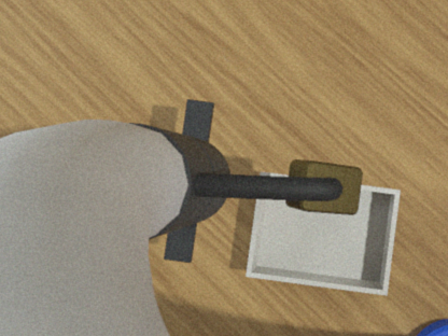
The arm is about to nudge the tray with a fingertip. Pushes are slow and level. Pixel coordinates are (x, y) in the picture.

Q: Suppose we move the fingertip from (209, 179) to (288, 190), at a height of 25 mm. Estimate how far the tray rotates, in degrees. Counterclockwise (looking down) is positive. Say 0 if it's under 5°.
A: -10
